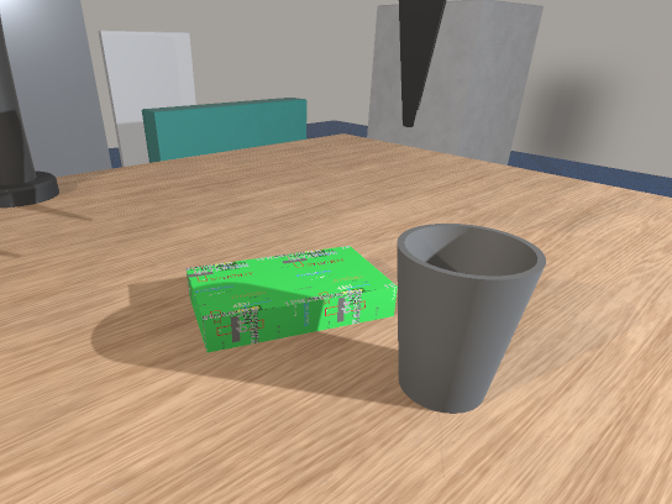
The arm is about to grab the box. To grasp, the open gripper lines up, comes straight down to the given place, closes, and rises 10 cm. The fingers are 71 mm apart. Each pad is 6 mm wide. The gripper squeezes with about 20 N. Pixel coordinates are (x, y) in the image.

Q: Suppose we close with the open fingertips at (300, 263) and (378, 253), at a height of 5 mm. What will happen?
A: The fingers miss it, and close on air.
